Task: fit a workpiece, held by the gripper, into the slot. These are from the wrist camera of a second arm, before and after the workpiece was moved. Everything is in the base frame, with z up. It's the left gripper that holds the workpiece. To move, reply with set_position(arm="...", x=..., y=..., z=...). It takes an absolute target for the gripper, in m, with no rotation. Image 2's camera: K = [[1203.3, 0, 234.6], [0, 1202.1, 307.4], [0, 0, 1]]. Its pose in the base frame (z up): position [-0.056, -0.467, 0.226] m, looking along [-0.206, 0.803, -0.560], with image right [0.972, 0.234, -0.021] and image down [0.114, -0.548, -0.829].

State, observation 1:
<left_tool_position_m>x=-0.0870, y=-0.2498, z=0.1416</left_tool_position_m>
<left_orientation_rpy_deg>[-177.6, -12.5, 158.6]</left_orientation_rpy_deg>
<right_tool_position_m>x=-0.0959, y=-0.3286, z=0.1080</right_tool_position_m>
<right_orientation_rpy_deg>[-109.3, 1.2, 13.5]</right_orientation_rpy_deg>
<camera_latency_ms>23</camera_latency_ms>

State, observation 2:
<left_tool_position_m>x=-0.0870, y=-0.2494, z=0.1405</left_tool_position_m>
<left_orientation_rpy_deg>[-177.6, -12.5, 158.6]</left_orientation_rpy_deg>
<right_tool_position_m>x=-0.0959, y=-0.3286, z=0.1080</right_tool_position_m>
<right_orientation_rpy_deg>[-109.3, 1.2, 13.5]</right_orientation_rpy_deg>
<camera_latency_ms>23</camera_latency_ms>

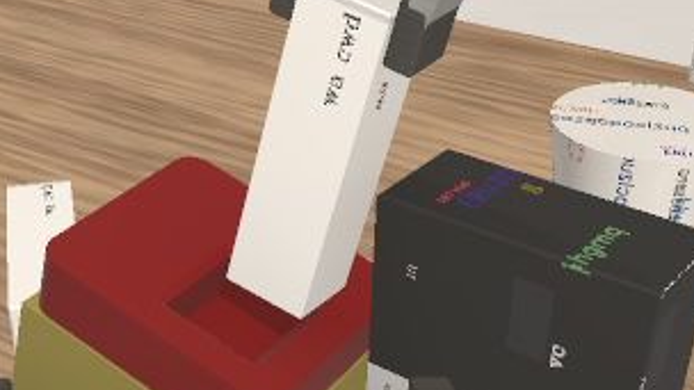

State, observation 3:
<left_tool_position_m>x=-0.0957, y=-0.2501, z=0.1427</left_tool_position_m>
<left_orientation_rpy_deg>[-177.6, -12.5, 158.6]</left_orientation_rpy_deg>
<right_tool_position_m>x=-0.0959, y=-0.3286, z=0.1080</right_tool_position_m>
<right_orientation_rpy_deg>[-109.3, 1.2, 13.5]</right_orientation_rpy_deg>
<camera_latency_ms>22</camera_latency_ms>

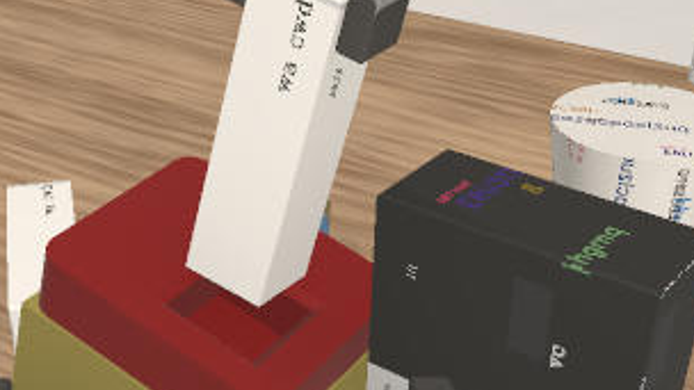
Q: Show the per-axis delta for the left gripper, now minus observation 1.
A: x=-0.0087, y=-0.0003, z=0.0011

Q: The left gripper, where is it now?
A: x=-0.0957, y=-0.2501, z=0.1427

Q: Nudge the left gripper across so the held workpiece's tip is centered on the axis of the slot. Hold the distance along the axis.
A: set_position(arm="left", x=-0.0946, y=-0.2556, z=0.1418)
